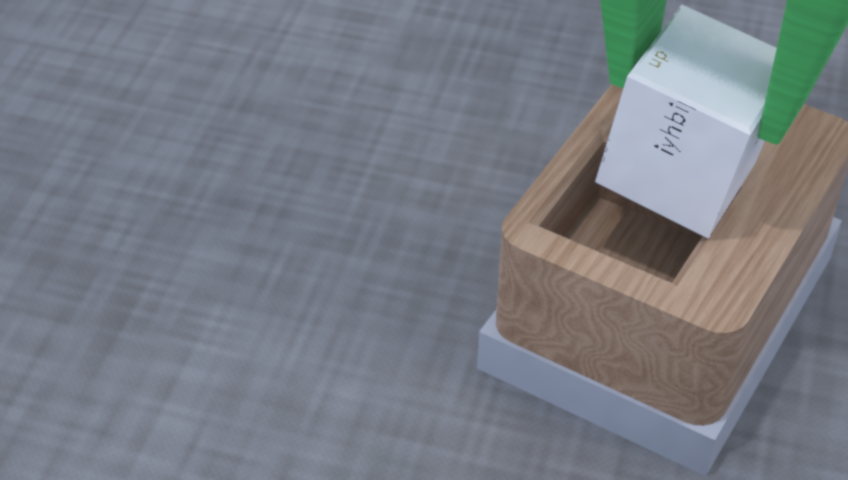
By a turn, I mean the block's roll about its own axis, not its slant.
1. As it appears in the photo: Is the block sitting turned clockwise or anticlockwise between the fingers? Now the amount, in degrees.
0 degrees
